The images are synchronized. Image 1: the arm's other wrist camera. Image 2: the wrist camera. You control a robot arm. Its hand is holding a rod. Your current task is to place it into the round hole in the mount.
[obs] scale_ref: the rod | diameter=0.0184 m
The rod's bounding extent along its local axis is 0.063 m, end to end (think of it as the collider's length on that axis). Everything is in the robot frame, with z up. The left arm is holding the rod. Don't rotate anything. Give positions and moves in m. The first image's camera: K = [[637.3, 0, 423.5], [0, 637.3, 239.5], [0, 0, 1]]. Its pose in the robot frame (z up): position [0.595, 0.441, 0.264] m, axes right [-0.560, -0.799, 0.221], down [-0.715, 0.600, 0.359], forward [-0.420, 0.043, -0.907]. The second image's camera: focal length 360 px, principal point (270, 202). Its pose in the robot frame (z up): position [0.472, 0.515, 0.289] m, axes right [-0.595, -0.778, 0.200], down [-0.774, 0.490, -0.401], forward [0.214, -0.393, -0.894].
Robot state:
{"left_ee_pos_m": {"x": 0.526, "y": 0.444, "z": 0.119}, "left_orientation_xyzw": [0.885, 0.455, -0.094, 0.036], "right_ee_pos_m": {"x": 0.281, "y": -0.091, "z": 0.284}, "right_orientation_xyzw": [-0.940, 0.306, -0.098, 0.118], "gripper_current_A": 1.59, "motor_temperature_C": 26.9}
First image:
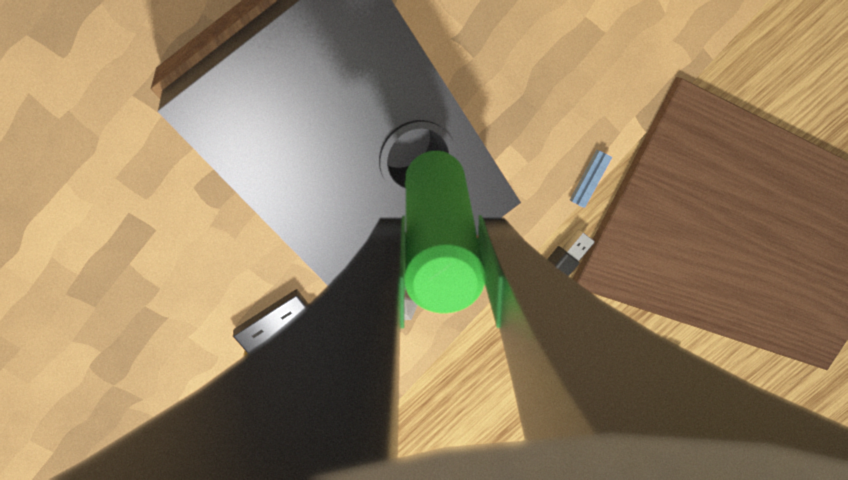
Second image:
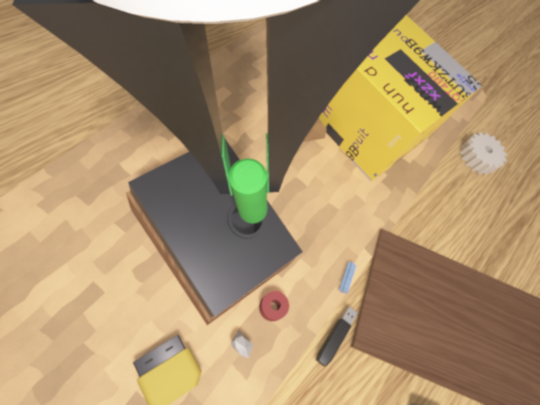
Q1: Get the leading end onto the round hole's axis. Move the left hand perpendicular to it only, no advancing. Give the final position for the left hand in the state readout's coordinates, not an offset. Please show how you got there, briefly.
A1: Now at {"x": 0.526, "y": 0.444, "z": 0.119}
Move by {"x": -0.001, "y": 0.001, "z": 0.000}
x: 0.526 - 0.001 = 0.525
y: 0.444 + 0.001 = 0.445
z: 0.119 + 0.000 = 0.119
Answer: {"x": 0.525, "y": 0.445, "z": 0.119}
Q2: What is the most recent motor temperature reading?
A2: 26.9 C
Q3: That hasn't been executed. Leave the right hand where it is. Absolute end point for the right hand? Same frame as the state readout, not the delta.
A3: {"x": 0.281, "y": -0.091, "z": 0.284}
